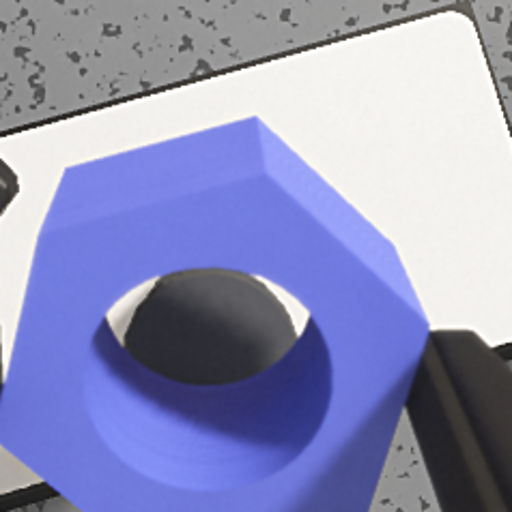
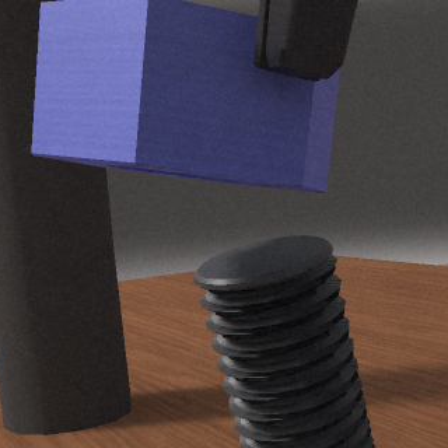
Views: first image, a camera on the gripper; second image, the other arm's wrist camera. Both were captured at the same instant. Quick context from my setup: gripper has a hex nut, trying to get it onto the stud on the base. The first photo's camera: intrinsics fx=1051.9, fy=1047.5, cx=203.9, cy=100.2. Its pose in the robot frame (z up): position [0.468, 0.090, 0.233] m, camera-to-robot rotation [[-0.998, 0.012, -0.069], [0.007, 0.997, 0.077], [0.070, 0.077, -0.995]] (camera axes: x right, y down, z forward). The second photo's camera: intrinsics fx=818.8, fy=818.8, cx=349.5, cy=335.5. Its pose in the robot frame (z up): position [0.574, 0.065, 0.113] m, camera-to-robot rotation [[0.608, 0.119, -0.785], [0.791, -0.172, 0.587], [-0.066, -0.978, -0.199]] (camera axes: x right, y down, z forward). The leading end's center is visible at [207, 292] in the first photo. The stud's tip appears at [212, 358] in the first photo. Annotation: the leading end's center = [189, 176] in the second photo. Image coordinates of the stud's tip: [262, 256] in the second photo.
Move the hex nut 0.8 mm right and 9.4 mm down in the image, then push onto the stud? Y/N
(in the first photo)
No. Swing the hex nut's rear end 22° up in the image, pivoting on its leading end. Then make that move, and slide it straight on.
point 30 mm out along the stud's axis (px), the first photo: [217, 393]
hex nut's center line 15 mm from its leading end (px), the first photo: [207, 355]
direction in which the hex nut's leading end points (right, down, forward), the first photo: [0.00, -0.25, 0.97]
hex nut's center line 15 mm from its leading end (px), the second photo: [198, 73]
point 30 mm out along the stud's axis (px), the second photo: [217, 67]
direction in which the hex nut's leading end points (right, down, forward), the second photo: [-0.12, 0.98, 0.15]
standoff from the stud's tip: 15.9 mm
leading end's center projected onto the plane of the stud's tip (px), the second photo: [215, 275]
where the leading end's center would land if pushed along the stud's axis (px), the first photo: [205, 285]
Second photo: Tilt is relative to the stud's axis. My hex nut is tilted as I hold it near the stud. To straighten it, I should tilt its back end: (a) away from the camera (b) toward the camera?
b
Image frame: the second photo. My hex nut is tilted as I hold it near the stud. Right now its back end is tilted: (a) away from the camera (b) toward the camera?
a
